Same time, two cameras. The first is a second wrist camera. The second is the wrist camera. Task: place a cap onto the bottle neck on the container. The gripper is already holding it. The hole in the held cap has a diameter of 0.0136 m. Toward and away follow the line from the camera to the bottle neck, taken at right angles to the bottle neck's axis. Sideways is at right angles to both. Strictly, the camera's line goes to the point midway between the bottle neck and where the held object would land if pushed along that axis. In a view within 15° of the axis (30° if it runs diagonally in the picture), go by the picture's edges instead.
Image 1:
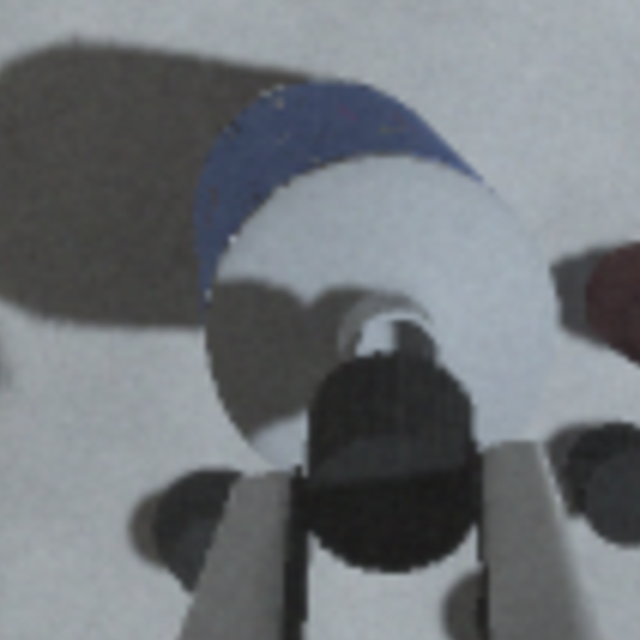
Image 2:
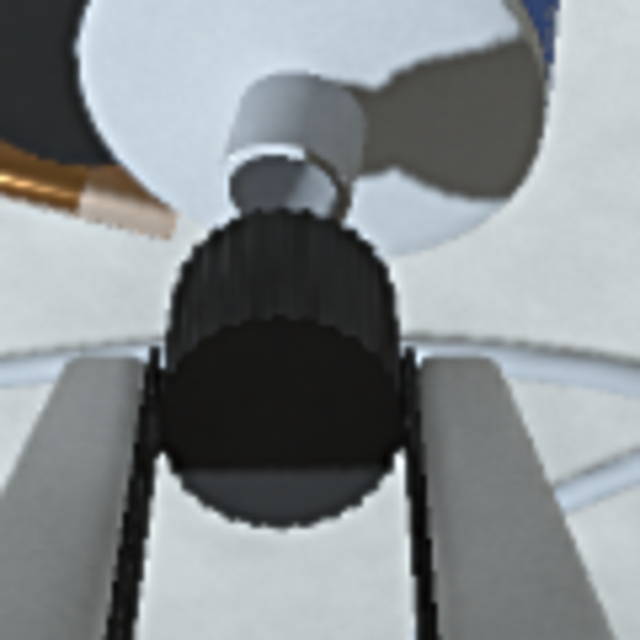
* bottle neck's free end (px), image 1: (396, 359)
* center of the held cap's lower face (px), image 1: (391, 419)
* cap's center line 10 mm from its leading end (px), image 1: (391, 475)
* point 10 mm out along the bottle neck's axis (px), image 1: (407, 383)
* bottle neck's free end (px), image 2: (283, 195)
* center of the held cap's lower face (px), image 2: (284, 307)
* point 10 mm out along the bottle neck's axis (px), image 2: (260, 284)
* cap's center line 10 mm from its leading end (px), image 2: (281, 381)
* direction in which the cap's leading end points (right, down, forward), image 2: [0.00, -0.31, 0.95]
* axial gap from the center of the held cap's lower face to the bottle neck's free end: 1.41 cm
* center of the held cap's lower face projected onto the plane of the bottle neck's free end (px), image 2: (314, 179)
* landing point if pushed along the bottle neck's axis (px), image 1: (376, 383)

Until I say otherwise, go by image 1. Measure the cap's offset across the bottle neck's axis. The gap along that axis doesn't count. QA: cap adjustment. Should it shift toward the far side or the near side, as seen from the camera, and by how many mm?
Near side, 1.6 mm

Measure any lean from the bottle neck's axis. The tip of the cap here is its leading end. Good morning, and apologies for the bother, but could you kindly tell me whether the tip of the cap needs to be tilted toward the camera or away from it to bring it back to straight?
Away
